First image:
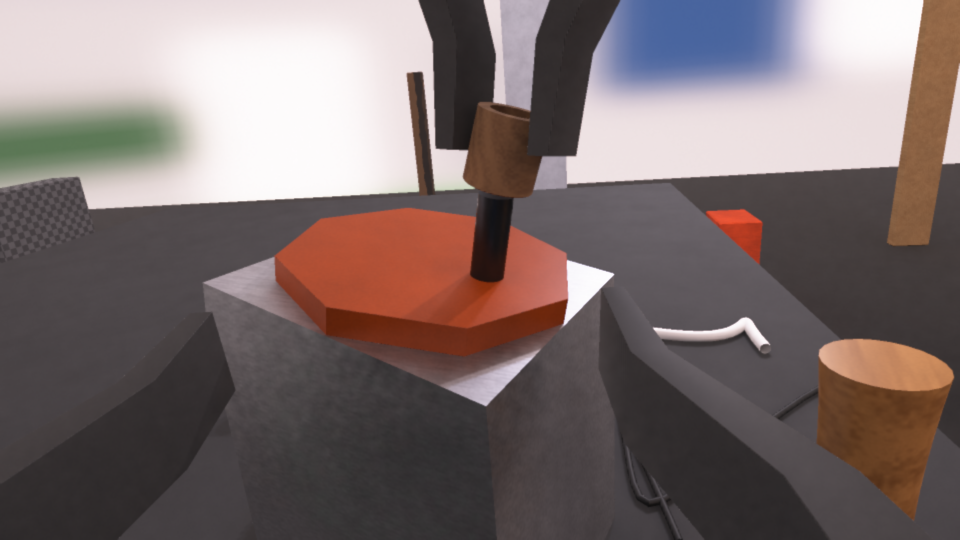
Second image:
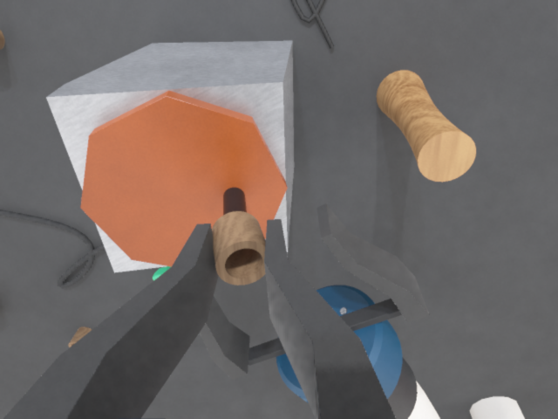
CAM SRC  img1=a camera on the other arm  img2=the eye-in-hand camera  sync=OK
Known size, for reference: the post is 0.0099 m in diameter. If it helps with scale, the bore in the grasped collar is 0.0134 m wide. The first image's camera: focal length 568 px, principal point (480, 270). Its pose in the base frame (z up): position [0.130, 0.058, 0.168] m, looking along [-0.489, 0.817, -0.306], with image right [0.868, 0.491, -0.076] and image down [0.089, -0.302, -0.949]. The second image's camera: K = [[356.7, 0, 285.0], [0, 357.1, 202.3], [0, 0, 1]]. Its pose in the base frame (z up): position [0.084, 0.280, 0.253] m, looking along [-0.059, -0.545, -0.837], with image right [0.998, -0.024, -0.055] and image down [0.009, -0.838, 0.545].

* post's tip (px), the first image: (496, 194)
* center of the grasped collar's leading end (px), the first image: (497, 185)
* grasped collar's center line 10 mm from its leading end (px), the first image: (506, 149)
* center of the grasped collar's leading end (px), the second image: (236, 232)
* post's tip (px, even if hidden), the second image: (235, 228)
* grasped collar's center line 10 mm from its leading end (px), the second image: (239, 247)
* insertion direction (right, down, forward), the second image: [-0.15, -0.54, 0.83]
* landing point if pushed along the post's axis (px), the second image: (235, 228)
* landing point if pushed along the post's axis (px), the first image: (496, 194)
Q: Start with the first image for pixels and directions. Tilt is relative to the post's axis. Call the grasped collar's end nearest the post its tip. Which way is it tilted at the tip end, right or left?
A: left
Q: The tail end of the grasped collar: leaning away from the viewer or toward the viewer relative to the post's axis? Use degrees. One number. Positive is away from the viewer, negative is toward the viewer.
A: -1
